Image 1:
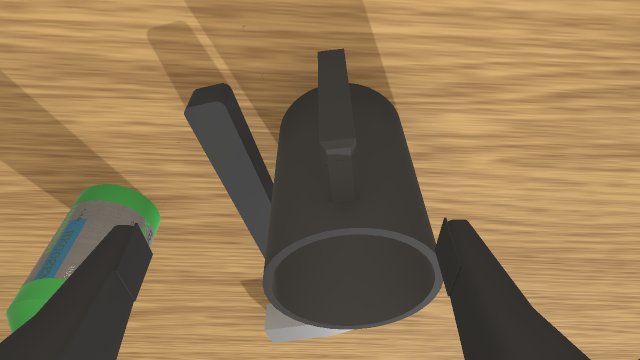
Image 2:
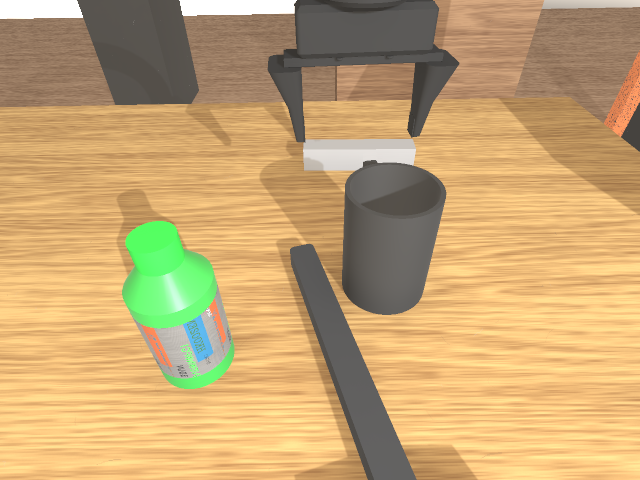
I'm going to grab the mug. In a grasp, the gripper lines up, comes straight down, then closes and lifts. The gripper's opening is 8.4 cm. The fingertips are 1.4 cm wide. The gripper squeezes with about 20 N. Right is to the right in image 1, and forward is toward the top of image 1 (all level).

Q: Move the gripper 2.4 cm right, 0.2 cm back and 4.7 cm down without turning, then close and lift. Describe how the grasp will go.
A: It's held firmly, and lifts cleanly.
